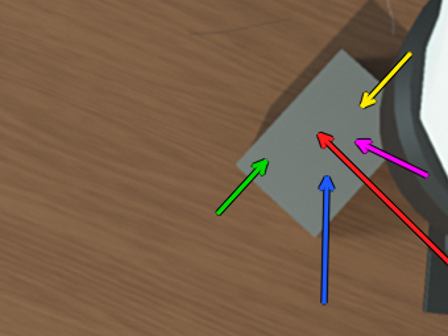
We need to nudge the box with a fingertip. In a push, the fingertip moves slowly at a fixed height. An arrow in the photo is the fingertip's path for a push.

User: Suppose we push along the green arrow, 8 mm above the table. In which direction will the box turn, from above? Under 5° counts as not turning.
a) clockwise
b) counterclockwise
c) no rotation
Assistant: a
